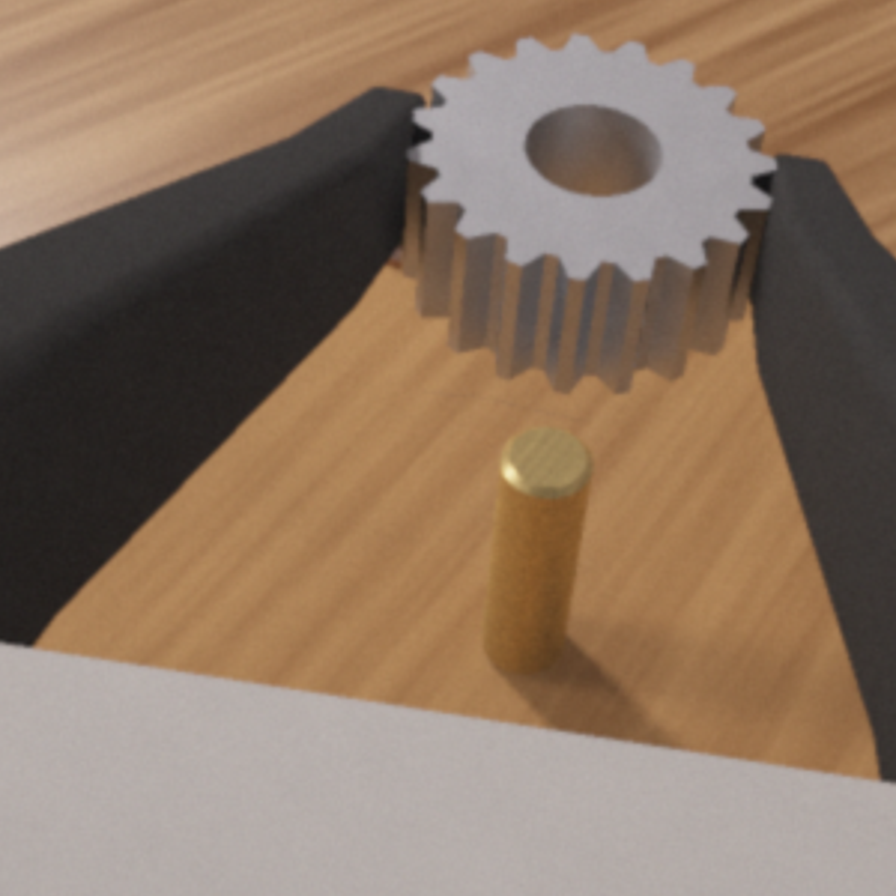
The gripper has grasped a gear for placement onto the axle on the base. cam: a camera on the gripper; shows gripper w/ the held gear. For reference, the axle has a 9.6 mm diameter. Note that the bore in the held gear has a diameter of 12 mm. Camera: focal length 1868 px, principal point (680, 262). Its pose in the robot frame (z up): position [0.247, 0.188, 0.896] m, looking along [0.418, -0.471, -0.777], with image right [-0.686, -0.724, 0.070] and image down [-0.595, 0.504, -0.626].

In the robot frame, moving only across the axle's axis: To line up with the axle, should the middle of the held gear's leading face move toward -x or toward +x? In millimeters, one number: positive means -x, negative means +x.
-2

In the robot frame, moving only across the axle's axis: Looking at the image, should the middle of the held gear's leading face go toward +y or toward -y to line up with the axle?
-y

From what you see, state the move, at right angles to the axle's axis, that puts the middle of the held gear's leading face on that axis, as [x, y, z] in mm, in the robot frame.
[1.5, -1.1, -0.2]

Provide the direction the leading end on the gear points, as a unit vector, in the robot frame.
[-0.04, 0.13, -0.99]

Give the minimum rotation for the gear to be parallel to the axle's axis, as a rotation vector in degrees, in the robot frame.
[0, 0, 0]

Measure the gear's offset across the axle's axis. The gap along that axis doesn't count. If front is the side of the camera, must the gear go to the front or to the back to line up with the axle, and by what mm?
To the back, 2 mm.

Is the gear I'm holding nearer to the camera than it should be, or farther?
It's nearer than it should be.
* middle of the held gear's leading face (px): (578, 263)
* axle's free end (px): (548, 456)
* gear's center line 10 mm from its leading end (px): (589, 182)
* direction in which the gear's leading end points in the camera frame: [-0.14, 0.71, 0.69]
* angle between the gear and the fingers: 60 degrees

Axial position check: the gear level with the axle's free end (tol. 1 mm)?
no
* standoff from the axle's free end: 30 mm
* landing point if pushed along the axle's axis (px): (549, 471)
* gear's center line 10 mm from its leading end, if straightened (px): (589, 182)
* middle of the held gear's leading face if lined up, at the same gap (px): (576, 249)
